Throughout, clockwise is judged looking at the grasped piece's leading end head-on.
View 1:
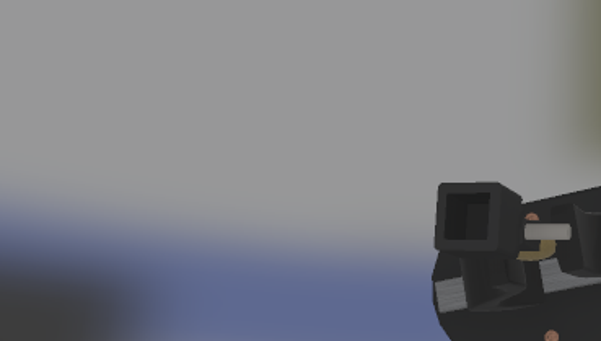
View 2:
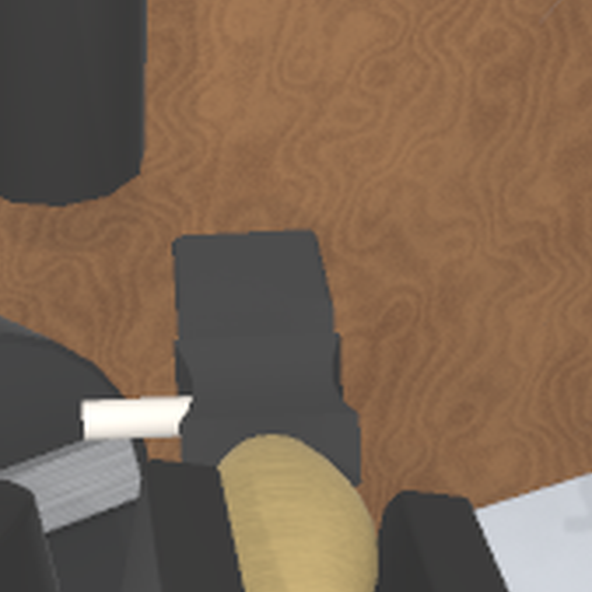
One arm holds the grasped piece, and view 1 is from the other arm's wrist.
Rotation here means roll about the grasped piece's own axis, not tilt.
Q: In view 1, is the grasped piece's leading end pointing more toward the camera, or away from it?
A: Toward
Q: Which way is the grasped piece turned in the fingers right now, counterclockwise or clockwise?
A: Clockwise
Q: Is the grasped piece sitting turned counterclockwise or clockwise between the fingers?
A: Clockwise
